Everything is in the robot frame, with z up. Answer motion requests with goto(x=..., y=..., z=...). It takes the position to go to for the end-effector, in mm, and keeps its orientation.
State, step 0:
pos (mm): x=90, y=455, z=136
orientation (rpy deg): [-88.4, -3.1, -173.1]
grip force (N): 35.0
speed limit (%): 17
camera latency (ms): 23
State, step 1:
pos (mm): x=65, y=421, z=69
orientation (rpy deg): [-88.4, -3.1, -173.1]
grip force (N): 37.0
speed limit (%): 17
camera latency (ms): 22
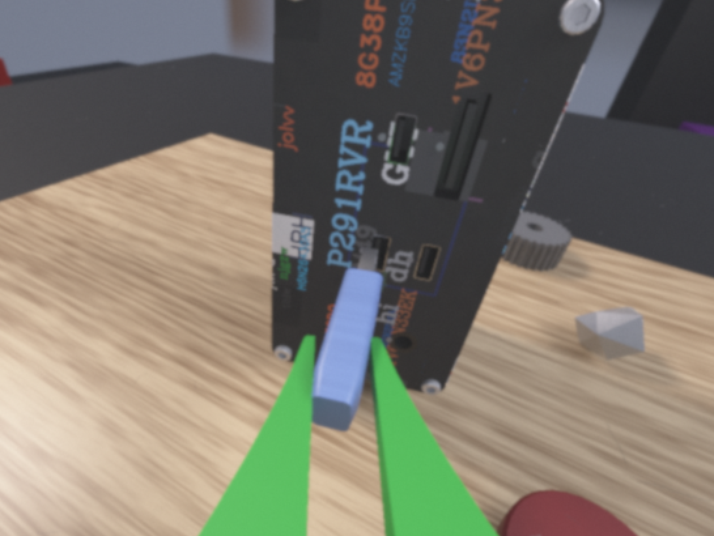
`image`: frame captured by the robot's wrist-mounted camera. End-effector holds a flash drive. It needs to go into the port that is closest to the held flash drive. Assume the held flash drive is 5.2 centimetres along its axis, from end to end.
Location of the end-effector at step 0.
x=90, y=455, z=136
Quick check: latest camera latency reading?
22 ms
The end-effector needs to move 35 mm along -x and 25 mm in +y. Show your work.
Now at x=65, y=421, z=69
Move by x=-35, y=25, z=0
x: 65 - 35 = 30
y: 421 + 25 = 446
z: 69 + 0 = 69
Answer: goto(x=30, y=446, z=69)
